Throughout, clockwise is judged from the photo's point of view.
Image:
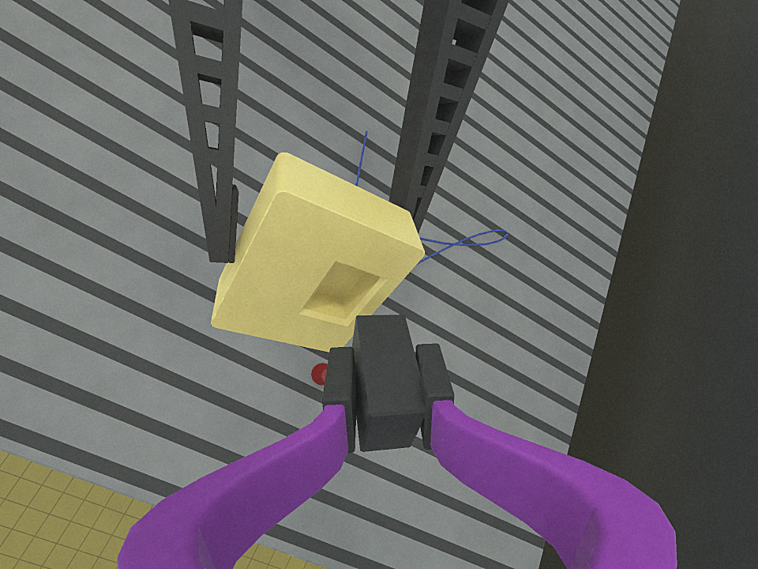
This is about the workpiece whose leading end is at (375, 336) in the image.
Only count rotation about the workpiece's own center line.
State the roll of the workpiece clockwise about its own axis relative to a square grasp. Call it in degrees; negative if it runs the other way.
9

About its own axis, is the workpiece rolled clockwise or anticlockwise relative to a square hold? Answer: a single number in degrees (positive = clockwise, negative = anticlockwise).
9
